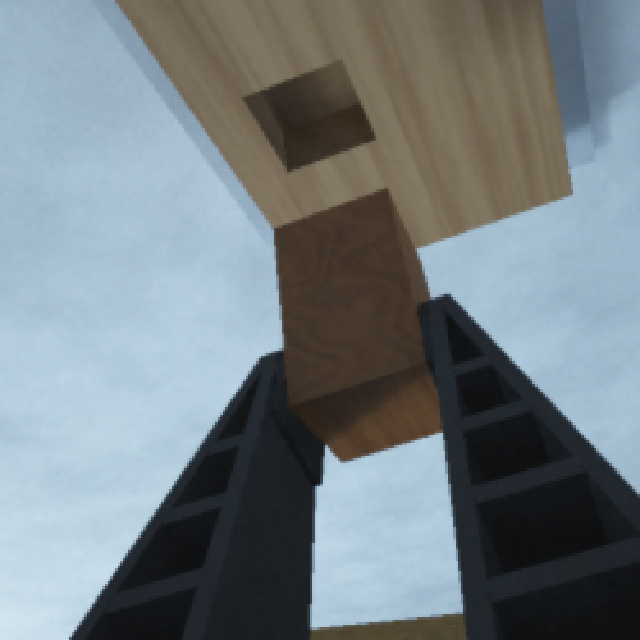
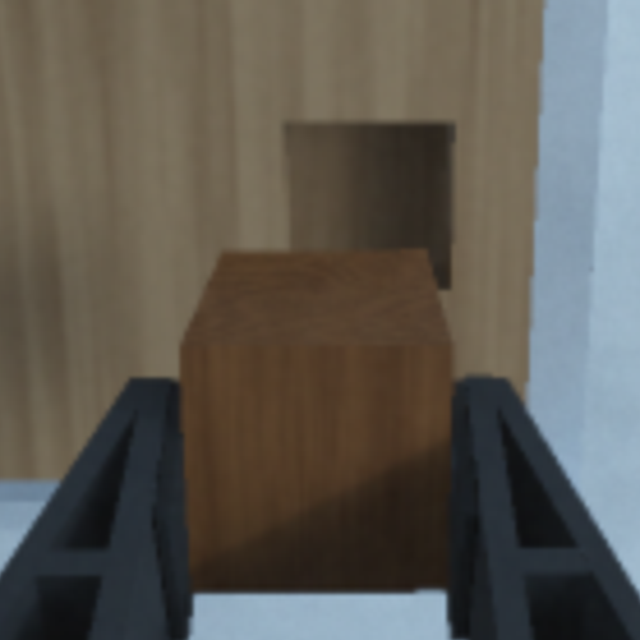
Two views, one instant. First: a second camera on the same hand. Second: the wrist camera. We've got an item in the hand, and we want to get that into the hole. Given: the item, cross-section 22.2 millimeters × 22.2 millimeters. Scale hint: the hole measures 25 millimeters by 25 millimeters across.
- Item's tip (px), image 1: (351, 246)
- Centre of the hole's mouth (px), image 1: (312, 119)
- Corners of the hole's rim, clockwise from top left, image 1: (242, 97), (341, 59), (377, 139), (287, 172)
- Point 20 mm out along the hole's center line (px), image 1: (321, 173)
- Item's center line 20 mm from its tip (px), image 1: (366, 328)
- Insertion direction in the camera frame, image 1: [-0.18, -0.77, 0.61]
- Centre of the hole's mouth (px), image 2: (368, 207)
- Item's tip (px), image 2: (325, 348)
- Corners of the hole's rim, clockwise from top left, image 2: (282, 122), (455, 122), (451, 290), (286, 290)
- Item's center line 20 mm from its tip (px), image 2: (322, 405)
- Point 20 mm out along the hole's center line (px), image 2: (371, 234)
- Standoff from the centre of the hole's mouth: 51 mm
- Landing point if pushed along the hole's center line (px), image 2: (331, 252)
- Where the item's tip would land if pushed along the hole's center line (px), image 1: (323, 89)

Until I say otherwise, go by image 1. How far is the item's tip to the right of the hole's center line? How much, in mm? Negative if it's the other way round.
4

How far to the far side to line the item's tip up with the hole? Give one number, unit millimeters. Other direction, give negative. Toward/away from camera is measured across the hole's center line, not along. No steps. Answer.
8

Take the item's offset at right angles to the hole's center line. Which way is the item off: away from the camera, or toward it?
toward

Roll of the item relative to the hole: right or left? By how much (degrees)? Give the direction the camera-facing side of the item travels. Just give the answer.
0°

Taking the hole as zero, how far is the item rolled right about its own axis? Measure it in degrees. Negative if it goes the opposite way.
0

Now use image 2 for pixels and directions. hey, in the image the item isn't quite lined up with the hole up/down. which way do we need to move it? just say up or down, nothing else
up

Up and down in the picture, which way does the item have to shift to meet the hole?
Up
